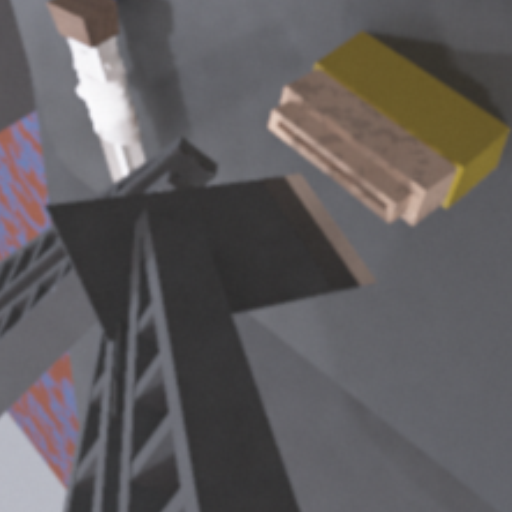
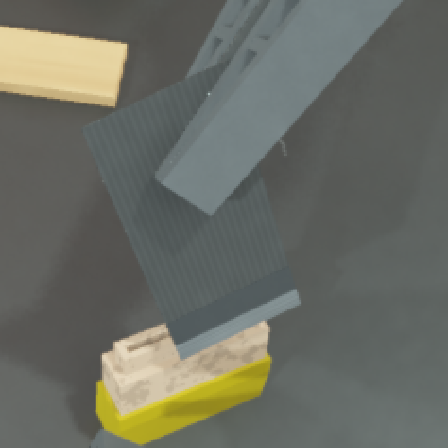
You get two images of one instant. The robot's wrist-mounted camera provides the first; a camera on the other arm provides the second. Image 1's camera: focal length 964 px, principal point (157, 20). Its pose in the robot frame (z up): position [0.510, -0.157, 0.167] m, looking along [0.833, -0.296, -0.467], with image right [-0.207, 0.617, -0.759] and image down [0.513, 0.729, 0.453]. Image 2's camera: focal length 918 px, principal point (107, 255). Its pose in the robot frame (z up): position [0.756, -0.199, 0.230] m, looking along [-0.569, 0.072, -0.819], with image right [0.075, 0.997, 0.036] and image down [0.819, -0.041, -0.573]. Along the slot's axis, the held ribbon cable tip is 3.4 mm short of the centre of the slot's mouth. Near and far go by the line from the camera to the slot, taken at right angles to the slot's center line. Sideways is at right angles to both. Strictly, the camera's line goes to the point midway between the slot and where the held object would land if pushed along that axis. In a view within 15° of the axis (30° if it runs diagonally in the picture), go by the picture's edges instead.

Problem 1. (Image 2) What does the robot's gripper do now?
Swing the held ribbon cable's tail end 19° right and 5° to the near side, pivoting on its tip. Twist it 7° counterclockwise, as seen from its tail end. Shift the held ribbon cable 10 mm left and 3 mm to the far side. Then guide it straight in.

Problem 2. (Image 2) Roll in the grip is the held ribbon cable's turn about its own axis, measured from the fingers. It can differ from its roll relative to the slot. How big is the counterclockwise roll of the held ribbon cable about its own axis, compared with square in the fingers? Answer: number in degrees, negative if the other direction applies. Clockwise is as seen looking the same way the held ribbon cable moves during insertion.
-4
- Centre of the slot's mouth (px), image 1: (328, 164)
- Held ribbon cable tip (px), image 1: (336, 226)
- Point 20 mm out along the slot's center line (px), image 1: (253, 211)
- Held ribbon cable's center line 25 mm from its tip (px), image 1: (228, 244)
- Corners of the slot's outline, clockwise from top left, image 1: (277, 120), (386, 205), (384, 211), (276, 126)
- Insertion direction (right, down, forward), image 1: [0.75, -0.32, 0.57]
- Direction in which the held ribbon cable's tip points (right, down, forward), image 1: [0.83, 0.00, 0.56]
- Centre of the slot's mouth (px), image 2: (187, 325)
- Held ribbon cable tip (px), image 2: (240, 331)
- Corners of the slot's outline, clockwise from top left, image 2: (125, 345), (242, 300), (246, 305), (128, 351)
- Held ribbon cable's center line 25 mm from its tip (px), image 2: (204, 233)
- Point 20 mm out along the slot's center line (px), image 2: (190, 255)
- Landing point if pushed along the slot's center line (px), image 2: (239, 342)
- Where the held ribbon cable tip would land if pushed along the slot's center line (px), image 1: (348, 218)
